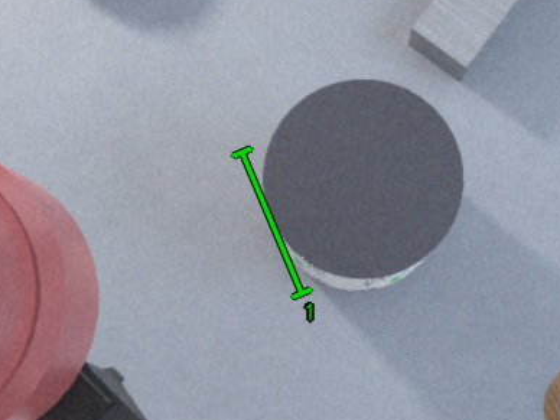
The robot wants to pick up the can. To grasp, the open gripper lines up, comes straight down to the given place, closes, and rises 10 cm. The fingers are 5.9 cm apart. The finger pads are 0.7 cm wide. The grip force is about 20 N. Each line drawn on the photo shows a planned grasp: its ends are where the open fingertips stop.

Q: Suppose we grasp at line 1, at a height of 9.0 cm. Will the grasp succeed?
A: No.
